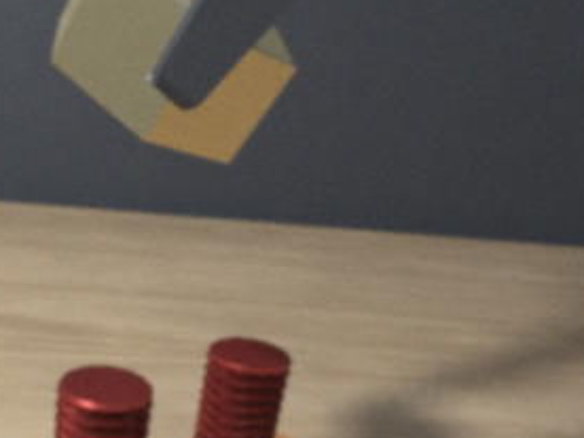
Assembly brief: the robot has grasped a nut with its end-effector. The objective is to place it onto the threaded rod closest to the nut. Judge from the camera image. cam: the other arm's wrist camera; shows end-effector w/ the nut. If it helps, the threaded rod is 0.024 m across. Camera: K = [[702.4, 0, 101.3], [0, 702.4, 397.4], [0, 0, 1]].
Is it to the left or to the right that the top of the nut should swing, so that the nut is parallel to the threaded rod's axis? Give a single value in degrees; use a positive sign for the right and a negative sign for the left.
-25
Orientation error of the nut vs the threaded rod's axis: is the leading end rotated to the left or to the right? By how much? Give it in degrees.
25 deg left
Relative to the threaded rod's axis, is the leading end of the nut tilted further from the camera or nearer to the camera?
further
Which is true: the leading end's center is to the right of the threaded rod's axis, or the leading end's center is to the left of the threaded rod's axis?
right
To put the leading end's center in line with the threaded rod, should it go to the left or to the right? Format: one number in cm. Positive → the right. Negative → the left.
-0.15
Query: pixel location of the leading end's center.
(142, 92)
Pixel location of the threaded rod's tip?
(106, 384)
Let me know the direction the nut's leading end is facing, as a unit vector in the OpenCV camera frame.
[-0.49, 0.62, 0.61]
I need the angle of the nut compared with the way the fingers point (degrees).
19
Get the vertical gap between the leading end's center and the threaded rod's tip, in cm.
6.46
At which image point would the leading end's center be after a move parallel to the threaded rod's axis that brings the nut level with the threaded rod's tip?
(112, 384)
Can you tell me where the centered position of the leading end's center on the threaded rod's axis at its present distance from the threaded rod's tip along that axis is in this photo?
(134, 91)
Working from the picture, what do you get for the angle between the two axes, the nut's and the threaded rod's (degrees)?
29
